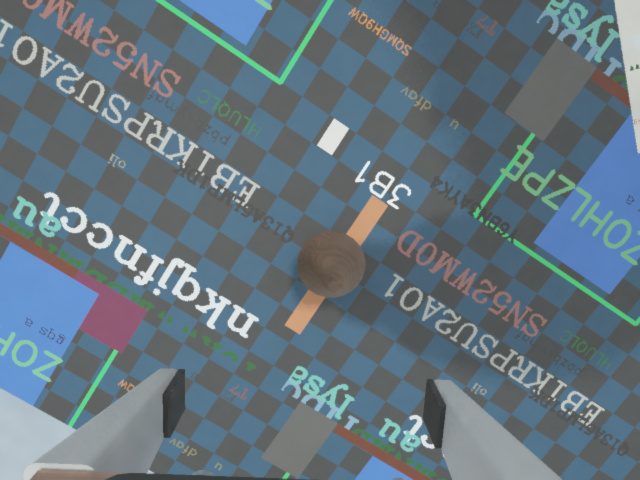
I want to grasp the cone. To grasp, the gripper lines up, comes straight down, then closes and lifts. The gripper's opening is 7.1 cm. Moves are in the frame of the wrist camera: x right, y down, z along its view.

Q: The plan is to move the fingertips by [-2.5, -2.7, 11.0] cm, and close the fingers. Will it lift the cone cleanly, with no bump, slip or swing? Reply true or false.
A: false
